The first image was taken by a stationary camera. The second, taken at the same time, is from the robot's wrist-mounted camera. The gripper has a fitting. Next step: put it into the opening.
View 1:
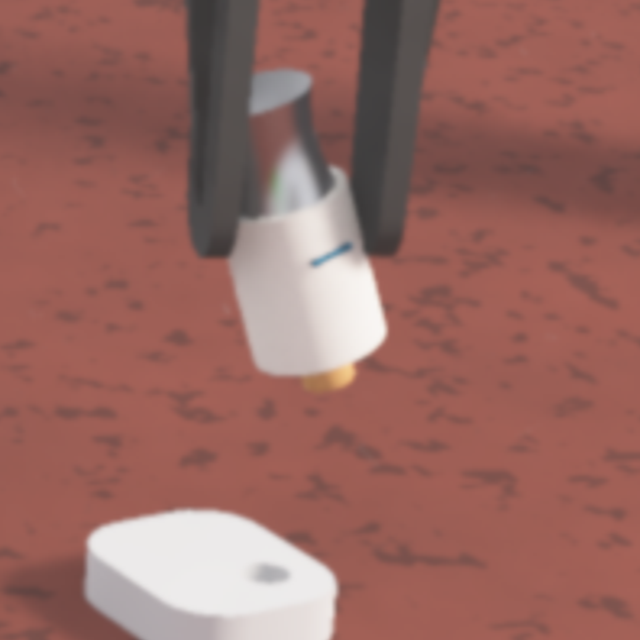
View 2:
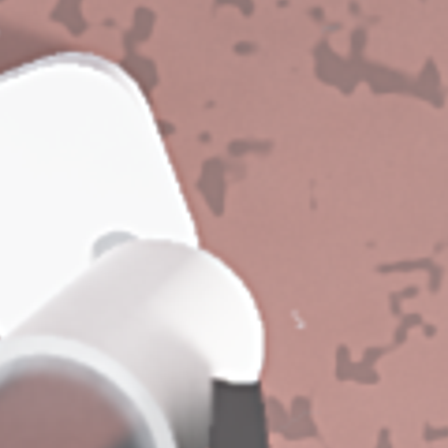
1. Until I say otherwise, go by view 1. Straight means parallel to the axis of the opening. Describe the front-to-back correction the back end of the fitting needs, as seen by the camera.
Leaning away from the camera

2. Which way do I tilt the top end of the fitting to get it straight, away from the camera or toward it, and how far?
Away from the camera, 5 degrees

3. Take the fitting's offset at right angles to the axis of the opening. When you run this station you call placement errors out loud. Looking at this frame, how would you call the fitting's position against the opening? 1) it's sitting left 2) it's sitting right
2

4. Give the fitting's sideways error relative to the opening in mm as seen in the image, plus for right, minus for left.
+7.3 mm

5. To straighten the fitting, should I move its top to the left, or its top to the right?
Top to the right

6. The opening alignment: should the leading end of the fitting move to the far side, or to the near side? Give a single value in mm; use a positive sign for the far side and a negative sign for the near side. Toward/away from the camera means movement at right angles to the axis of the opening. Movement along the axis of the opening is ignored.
-7.1

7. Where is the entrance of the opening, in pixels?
(265, 573)

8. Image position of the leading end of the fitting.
(328, 380)

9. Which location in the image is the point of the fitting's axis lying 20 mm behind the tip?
(298, 260)

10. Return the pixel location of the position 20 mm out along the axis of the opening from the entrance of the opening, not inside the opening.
(274, 447)

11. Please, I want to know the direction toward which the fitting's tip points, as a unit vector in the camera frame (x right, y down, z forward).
[0.23, 0.94, 0.24]

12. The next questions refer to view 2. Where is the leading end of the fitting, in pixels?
(185, 311)

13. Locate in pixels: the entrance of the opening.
(119, 259)

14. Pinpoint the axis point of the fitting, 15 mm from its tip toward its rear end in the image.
(132, 369)

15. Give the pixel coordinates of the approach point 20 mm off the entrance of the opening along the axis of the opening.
(107, 320)

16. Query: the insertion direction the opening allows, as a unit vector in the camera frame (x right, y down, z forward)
[0.02, -0.44, 0.90]

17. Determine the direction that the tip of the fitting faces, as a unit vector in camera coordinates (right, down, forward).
[0.33, -0.41, 0.85]

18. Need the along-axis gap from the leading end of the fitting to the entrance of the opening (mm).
28.6 mm

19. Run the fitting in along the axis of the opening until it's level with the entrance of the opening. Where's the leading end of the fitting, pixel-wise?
(188, 225)

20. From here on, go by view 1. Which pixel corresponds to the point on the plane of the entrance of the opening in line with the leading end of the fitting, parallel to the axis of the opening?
(315, 559)
